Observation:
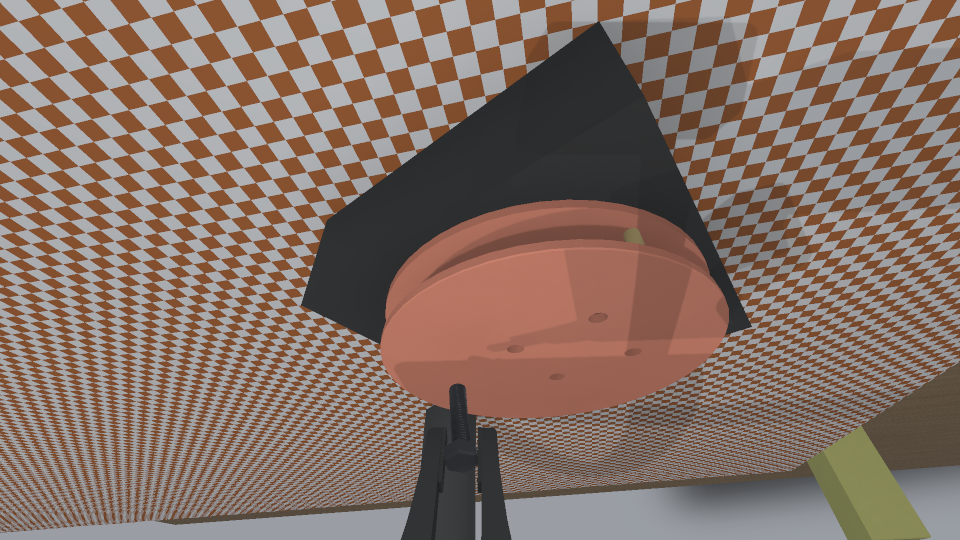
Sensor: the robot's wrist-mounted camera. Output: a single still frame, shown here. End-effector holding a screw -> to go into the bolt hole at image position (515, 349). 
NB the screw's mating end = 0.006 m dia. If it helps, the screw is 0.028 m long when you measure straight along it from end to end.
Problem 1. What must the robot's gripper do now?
Tilt the screw's back end 4.1° to the left and 20.1° away from the viewer, pivoting on its tip. Move the screw 22 mm to the right and 3 mm away from the viewer. Then slide it straight in.
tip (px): [457, 389]
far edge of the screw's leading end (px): [458, 395]
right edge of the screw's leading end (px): [465, 388]
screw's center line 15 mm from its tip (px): [459, 425]
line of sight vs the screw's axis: 46.7°
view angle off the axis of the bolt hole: 62.0°
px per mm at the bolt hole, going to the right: 2.7
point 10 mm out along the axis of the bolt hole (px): [518, 374]
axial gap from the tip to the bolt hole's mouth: 16 mm
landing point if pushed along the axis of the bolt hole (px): [457, 348]
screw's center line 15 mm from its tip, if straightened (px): [457, 433]
